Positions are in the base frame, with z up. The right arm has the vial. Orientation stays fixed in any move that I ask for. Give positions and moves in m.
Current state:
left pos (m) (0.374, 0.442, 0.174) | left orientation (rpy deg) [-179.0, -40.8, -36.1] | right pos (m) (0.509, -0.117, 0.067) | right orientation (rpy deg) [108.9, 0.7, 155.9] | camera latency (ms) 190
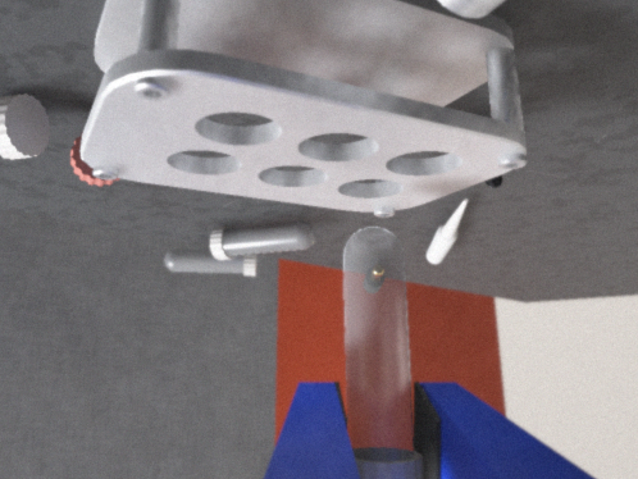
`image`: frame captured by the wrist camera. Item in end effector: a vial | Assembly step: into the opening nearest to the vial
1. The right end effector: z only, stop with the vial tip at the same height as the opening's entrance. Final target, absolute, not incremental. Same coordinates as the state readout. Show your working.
Now at (0.509, -0.117, 0.067)
Move by (0.000, 0.000, -0.009)
x: 0.509 + 0.000 = 0.509
y: -0.117 + 0.000 = -0.117
z: 0.067 - 0.009 = 0.058
=> (0.509, -0.117, 0.058)
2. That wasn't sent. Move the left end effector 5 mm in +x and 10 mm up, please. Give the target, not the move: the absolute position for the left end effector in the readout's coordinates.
(0.379, 0.442, 0.184)
